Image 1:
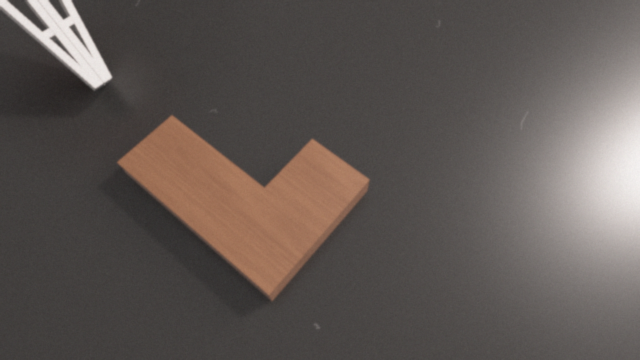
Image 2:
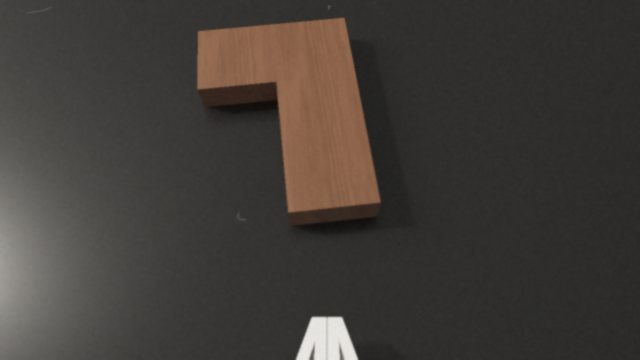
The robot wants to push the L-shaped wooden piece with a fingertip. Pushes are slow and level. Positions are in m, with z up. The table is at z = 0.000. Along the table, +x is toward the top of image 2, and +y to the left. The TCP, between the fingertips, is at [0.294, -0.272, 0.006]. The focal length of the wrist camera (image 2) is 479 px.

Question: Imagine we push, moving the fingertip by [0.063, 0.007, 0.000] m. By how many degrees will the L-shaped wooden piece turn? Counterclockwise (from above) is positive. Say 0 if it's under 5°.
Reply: 0
